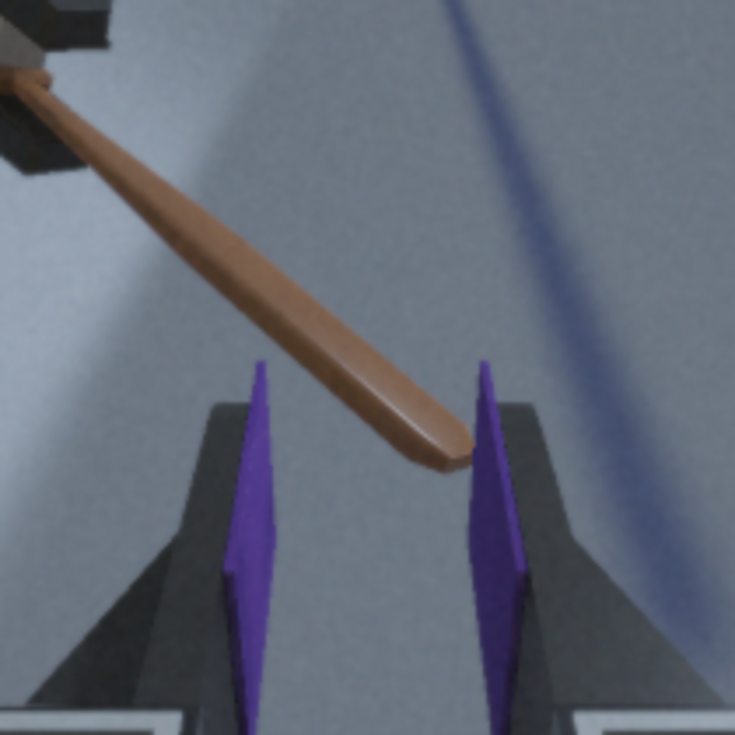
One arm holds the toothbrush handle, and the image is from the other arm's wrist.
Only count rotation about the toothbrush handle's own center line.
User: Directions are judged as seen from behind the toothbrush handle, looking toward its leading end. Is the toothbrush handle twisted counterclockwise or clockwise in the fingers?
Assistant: Counterclockwise
